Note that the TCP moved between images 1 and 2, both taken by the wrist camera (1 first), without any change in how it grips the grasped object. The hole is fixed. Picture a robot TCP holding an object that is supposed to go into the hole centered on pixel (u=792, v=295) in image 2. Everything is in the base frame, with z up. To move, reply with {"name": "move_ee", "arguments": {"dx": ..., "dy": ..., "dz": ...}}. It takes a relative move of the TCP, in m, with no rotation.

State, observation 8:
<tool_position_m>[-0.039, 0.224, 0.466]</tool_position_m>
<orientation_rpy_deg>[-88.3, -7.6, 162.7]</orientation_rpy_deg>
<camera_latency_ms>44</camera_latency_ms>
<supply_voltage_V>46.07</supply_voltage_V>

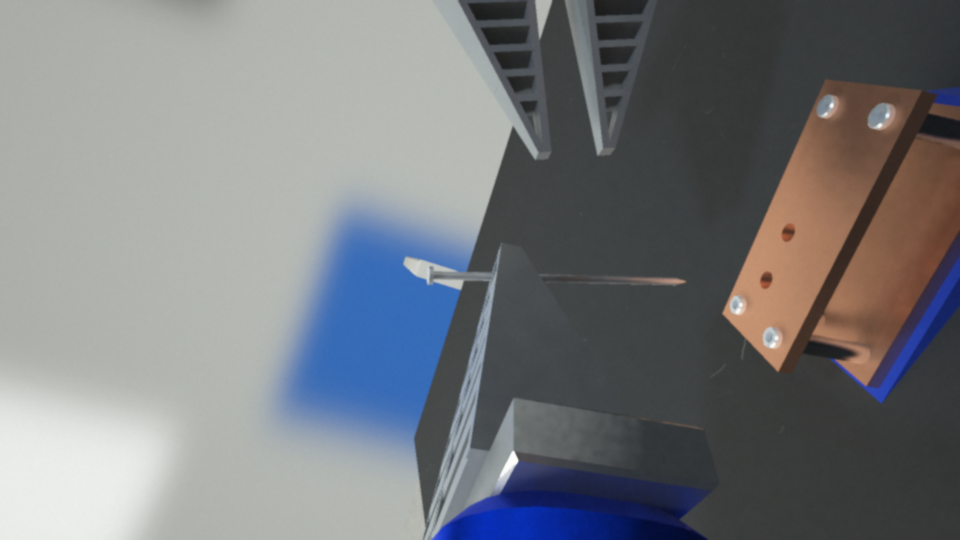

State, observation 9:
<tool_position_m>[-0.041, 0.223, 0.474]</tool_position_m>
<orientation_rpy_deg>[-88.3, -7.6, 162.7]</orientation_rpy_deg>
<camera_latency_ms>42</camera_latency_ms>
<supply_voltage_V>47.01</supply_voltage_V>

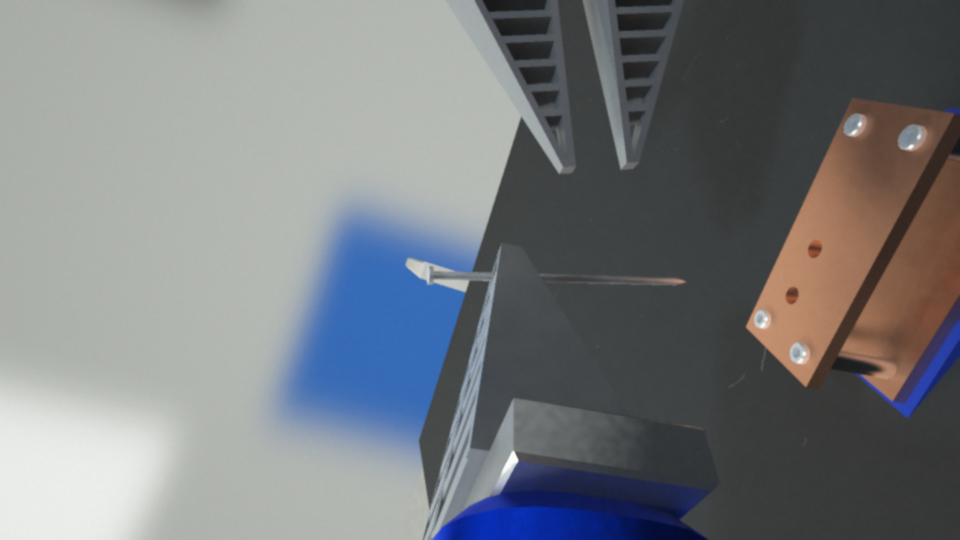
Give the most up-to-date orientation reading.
[-88.3, -7.6, 162.7]

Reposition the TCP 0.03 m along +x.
{"name": "move_ee", "arguments": {"dx": 0.030, "dy": 0.000, "dz": 0.000}}

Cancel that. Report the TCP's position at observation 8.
[-0.039, 0.224, 0.466]
